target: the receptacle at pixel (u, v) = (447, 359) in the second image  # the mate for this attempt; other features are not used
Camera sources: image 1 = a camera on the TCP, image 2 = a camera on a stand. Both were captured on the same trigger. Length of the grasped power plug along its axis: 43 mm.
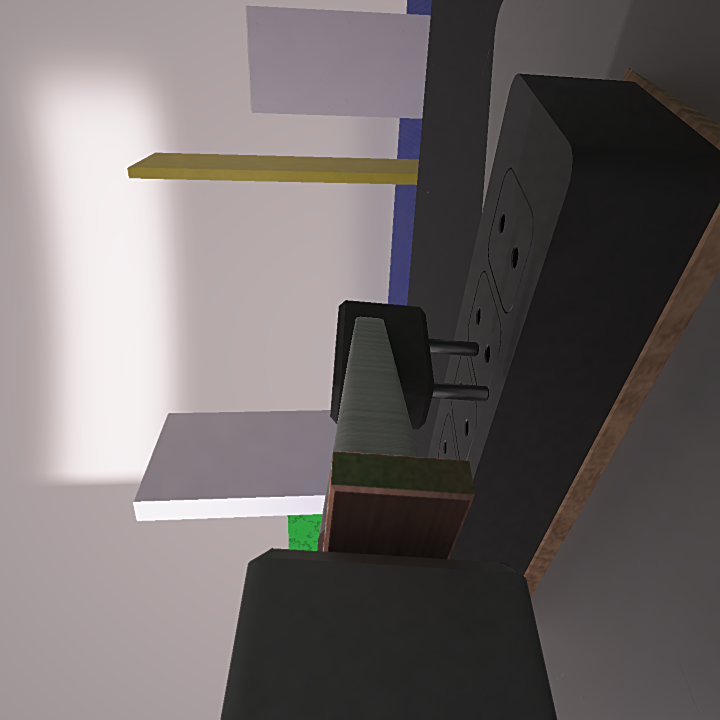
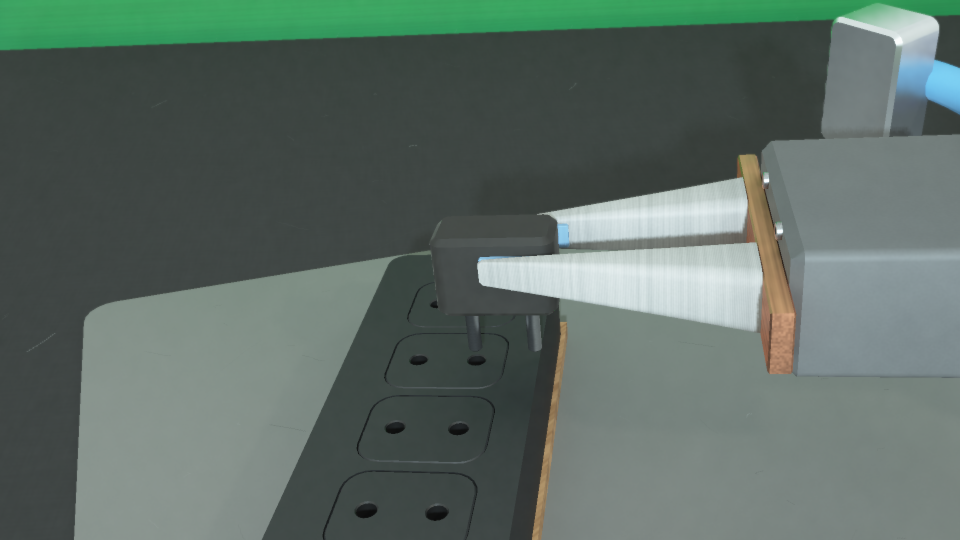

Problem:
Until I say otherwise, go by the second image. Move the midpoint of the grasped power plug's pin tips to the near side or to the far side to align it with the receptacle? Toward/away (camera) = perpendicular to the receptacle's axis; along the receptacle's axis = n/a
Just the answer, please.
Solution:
Far side
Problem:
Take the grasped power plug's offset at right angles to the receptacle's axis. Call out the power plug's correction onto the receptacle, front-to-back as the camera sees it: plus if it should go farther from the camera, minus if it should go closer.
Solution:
+2.8 mm
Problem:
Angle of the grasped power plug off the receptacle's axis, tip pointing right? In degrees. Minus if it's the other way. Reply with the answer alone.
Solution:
0
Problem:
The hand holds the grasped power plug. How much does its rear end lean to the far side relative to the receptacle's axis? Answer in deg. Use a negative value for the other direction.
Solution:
+2
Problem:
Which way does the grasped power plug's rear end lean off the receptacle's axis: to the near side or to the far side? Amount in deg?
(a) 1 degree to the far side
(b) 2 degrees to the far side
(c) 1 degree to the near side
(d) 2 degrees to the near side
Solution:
b
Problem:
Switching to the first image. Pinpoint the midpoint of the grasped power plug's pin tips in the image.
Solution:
(482,370)
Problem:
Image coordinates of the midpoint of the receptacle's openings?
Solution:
(482,334)
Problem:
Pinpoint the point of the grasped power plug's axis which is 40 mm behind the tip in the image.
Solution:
(345,359)
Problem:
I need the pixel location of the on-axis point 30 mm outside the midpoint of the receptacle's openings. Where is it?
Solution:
(388,329)
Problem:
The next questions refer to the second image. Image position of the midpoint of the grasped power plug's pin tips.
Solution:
(505,348)
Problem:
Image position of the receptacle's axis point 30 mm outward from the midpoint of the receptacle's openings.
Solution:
(436,279)
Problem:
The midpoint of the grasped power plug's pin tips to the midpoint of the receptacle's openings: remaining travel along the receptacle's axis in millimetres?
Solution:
3.3 mm
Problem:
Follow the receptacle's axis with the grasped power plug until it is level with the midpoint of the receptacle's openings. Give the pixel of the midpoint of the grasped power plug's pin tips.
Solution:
(506,357)
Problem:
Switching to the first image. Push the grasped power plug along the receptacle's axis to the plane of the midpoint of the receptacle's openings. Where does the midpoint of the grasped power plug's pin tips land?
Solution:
(493,371)
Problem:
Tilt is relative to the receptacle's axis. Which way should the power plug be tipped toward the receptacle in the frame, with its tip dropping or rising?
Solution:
rising
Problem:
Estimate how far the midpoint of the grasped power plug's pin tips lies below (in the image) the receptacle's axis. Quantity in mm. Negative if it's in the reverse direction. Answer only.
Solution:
+11.0
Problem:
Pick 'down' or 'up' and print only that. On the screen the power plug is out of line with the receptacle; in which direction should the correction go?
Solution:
up
